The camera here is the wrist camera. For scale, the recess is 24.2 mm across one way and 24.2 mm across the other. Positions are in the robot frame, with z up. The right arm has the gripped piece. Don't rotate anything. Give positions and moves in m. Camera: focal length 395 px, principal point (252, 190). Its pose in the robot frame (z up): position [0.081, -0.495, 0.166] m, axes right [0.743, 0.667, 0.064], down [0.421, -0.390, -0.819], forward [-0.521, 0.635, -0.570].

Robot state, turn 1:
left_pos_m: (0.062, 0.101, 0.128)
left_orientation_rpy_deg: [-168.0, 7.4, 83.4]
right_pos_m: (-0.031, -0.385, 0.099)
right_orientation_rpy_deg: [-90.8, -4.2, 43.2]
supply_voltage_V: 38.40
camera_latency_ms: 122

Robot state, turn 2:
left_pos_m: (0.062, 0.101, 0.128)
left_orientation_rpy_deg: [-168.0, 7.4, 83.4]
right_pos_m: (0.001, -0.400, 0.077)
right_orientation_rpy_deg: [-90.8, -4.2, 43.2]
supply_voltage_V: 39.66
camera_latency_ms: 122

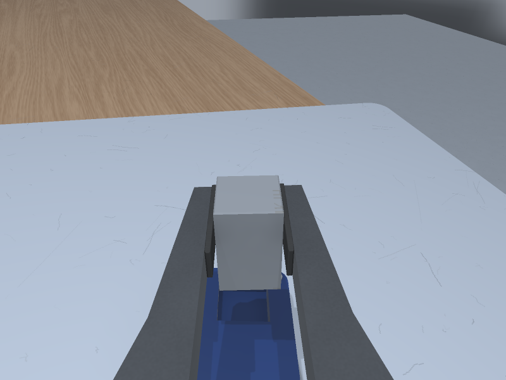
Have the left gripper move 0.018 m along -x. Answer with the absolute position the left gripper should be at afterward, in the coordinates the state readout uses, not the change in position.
(0.044, 0.101, 0.128)

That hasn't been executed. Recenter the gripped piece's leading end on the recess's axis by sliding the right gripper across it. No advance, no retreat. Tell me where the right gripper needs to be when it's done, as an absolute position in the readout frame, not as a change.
(-0.007, -0.392, 0.077)
